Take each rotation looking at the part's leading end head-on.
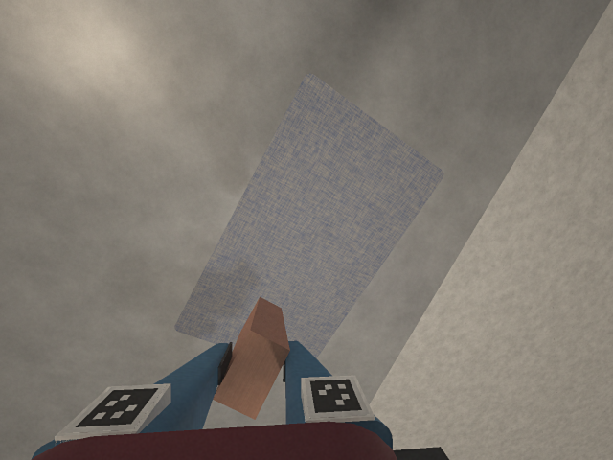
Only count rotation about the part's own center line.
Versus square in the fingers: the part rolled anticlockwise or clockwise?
Anticlockwise
